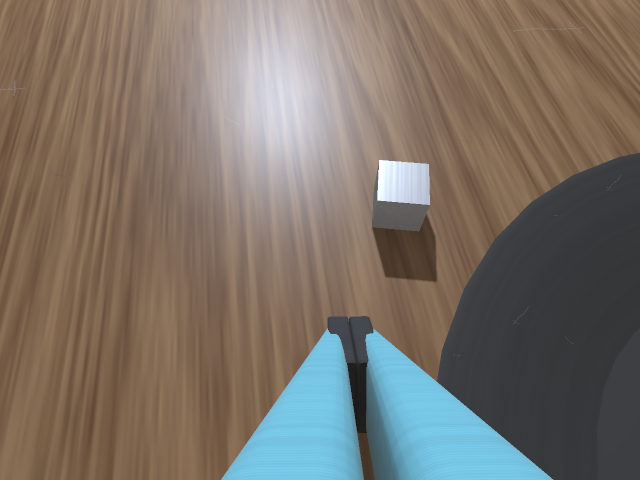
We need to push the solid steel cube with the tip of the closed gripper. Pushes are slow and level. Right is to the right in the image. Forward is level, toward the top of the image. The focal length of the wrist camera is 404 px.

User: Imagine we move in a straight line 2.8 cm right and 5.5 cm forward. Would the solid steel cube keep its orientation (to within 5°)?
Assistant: No

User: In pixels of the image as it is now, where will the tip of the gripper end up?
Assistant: [411, 208]
